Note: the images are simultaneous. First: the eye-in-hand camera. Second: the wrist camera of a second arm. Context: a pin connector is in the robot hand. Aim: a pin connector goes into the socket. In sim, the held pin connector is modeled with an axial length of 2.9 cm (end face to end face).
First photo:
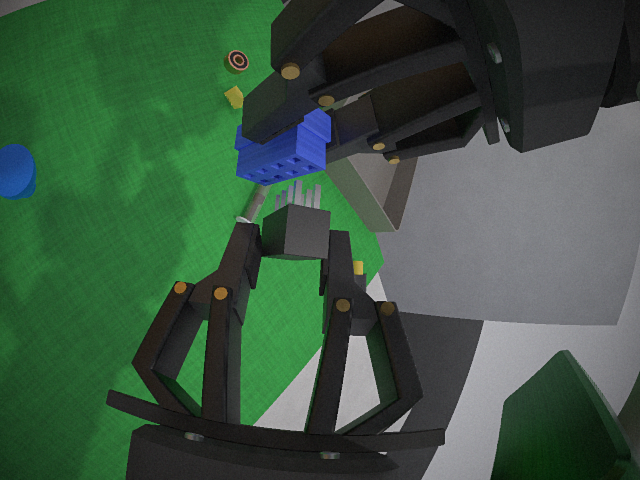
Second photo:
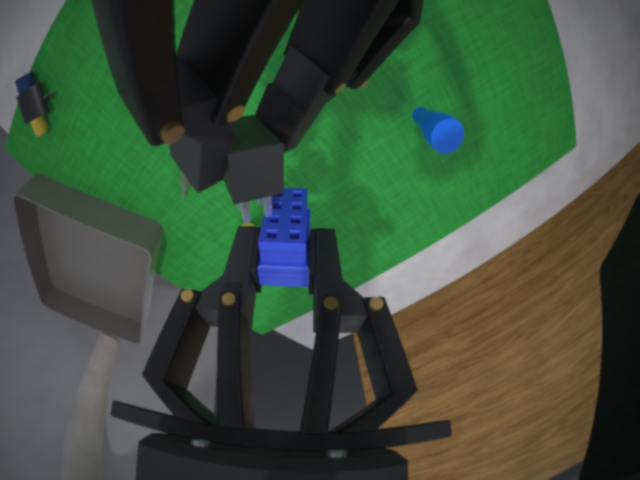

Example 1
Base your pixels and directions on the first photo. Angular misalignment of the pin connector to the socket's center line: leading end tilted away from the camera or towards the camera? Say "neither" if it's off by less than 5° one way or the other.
neither
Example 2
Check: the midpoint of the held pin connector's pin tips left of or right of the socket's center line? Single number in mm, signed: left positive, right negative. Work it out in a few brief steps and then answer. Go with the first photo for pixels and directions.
Leading end at [296, 190], socket at [278, 172]
Gap along the axis ≈ 2.6 mm
Pushed straight in, it lands at [296, 184]
Its miss has a component of 18.7 px right
Scale that way ≈ 2.48 px/mm
Offset = 18.7 / 2.48 = 7.5 mm
Final answer: -7.5
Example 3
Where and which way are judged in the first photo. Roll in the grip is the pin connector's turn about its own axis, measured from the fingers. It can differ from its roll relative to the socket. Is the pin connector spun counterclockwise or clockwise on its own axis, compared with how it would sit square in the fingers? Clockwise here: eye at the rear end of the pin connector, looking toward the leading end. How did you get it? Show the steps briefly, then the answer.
Across its leading end, its midline runs from [284, 188] to [307, 193]
Square in the fingers, that would run from [283, 189] to [308, 191]
So it's rolled about 25° clockwise
Final answer: clockwise
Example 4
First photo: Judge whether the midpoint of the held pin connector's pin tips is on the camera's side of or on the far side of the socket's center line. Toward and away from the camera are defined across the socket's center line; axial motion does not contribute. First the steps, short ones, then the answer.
The first photo: leading end at [296, 190], socket at [278, 172]
The second photo: leading end at [248, 199], socket at [285, 212]
Let g be the gap along the axis, d the offset away from the first photo's camera, and s the offset to the right in the first photo
s ≈ 7.6 mm
In the first photo it looks 7.3 mm out along the axis: 0.93 g + 0.38 d - 0.01 s = 7.3
In the second photo it looks -14.4 mm across the axis (right is positive): -0.65 d - 0.76 s = -14.4
Solving: g = 2.5 mm, d = 13.3 mm
Final answer: far side
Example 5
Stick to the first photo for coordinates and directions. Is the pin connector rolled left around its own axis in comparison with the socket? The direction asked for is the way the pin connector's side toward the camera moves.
yes
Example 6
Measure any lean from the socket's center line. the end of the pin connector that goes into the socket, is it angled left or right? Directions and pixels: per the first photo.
right
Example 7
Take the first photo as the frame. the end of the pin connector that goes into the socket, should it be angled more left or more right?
left
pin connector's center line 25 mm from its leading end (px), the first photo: [290, 249]
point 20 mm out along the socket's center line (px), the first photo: [274, 223]
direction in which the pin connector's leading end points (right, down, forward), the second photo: [-0.05, 0.75, 0.66]
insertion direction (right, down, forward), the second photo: [-0.03, 0.72, 0.70]
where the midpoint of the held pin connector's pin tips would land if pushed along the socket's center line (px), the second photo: [249, 205]
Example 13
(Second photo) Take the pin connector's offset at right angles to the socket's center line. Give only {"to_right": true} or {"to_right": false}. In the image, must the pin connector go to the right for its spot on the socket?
{"to_right": true}
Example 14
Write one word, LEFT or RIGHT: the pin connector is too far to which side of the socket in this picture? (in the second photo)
LEFT
